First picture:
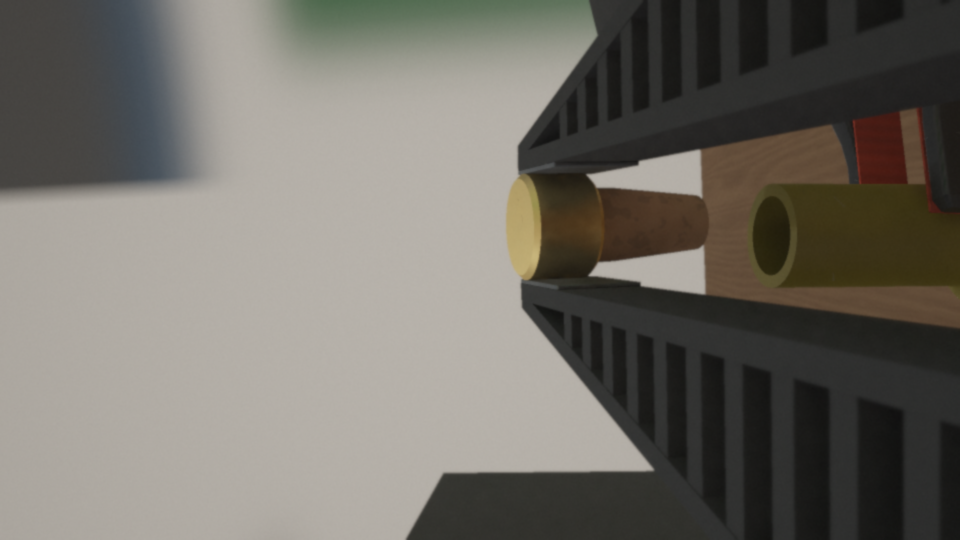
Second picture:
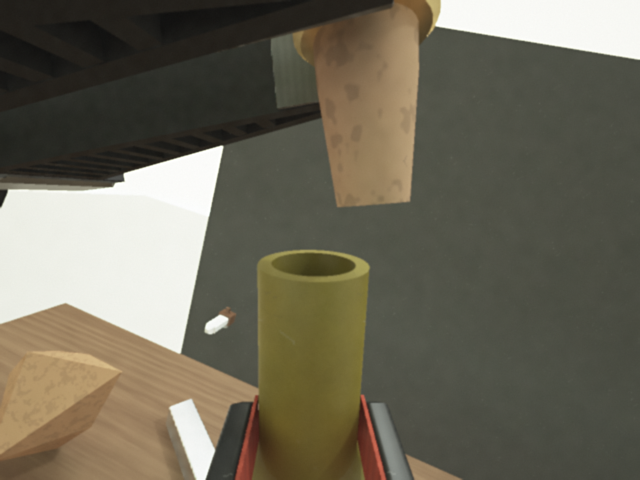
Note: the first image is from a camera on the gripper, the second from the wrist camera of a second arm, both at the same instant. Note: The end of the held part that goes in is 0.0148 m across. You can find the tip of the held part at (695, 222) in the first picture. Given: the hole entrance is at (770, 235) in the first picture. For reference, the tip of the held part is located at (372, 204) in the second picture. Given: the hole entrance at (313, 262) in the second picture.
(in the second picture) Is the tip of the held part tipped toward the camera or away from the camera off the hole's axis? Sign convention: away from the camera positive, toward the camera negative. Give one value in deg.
-2
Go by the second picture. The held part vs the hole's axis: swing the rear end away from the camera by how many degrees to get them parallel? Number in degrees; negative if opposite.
-2
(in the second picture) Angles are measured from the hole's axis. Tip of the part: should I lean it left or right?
Left.
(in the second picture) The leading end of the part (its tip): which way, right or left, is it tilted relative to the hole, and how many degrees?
Right, 7°
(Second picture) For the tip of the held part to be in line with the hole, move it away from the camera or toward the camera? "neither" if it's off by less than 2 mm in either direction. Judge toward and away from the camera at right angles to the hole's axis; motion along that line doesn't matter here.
away
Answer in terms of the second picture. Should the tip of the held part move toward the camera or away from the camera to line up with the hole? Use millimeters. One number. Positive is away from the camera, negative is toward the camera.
4
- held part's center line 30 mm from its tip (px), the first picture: (556, 226)
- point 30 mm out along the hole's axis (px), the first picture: (621, 236)
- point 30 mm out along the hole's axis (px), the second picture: (319, 87)
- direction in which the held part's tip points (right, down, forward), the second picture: [0.08, 0.99, 0.12]
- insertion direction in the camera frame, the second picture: [-0.03, 0.98, 0.18]
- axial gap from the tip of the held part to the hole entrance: 11 mm
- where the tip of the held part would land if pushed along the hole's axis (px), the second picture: (367, 272)
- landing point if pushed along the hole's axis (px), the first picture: (747, 222)
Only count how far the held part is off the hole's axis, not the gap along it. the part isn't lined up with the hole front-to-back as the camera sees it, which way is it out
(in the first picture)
back, away from the camera
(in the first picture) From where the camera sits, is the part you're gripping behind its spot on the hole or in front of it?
Behind
